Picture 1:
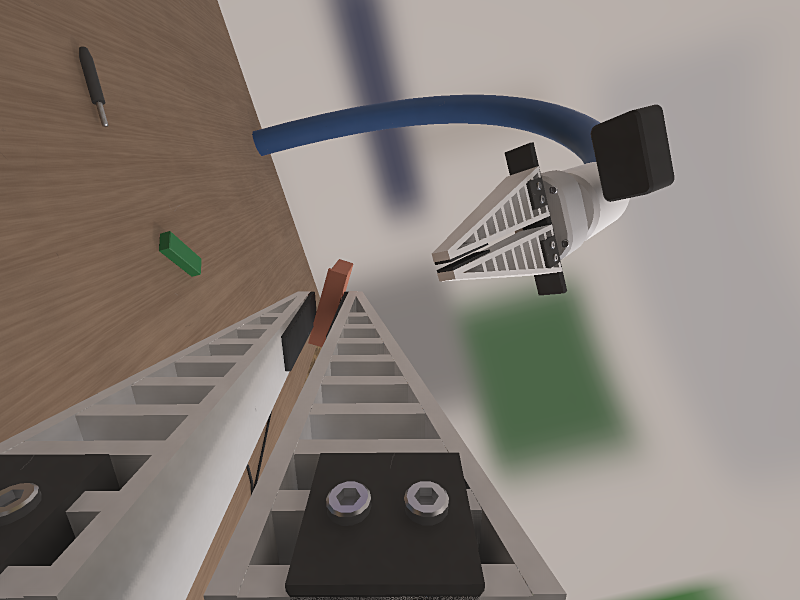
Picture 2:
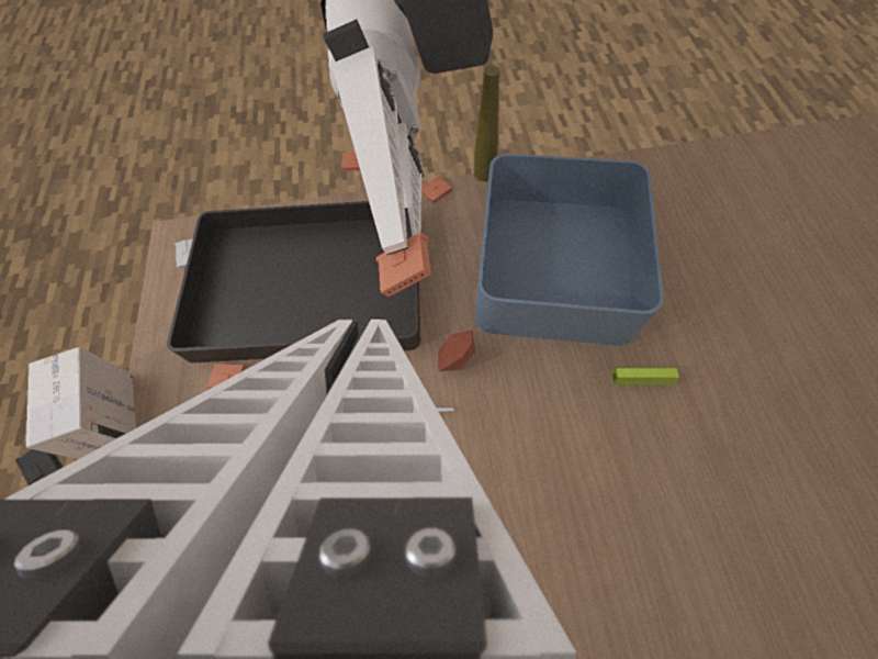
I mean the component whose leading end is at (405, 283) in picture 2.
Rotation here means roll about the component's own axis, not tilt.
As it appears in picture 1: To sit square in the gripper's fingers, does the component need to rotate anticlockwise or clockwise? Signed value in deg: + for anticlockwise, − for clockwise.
18
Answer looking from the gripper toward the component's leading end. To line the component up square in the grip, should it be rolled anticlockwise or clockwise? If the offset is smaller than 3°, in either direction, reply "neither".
Anticlockwise
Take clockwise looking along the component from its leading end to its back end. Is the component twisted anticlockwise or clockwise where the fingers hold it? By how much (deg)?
18° anticlockwise
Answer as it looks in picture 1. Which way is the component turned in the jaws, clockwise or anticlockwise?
Clockwise
